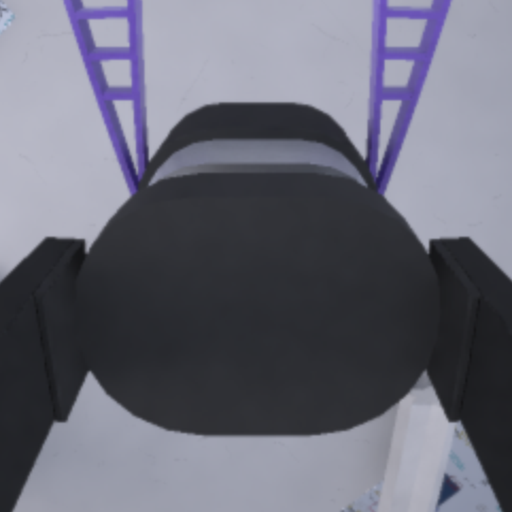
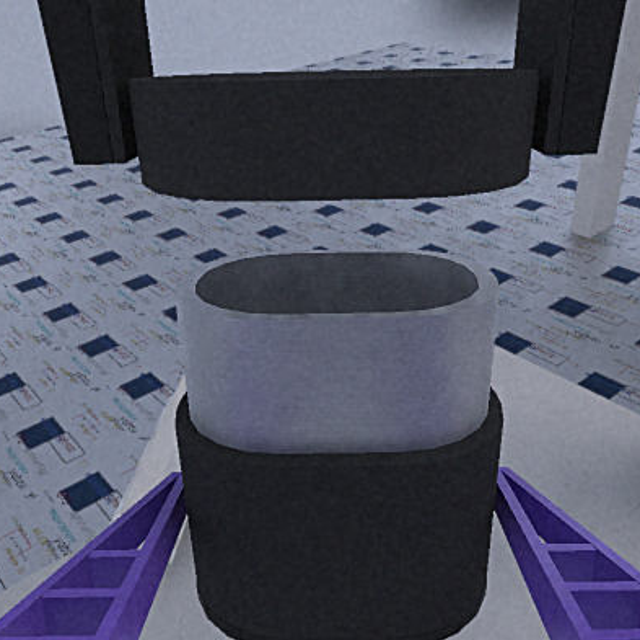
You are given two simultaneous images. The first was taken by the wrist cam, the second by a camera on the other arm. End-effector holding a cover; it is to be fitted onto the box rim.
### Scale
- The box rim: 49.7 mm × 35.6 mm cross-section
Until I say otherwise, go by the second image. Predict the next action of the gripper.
It's lined up and straight, so push it straight on.
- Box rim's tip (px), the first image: (257, 254)
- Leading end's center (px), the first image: (257, 290)
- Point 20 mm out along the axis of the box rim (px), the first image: (257, 302)
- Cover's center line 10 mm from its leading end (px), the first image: (257, 319)
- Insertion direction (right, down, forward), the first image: [0.00, -0.22, 0.98]
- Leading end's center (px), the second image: (334, 174)
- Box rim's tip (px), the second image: (336, 278)
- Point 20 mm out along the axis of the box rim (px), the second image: (334, 143)
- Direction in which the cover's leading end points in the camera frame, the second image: [0.02, 0.89, 0.45]
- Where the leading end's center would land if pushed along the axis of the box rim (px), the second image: (336, 278)
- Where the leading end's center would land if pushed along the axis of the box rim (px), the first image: (257, 254)

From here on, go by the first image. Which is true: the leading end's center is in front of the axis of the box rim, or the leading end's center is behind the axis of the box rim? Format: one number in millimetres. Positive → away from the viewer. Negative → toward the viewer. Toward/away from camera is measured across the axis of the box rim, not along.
0.0
